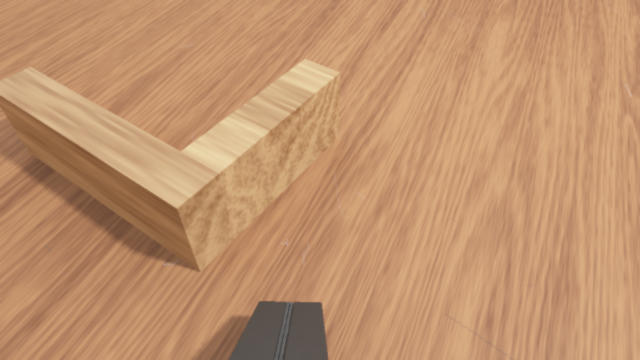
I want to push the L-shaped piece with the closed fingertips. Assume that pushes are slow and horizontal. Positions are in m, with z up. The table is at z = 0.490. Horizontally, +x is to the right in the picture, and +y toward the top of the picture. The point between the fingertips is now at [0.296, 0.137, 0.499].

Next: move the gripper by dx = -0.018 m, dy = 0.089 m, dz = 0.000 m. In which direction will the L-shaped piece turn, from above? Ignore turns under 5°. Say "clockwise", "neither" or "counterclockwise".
counterclockwise

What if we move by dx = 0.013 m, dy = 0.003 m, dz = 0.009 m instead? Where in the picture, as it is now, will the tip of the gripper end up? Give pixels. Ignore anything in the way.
[336, 301]

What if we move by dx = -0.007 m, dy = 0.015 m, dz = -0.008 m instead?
[270, 292]
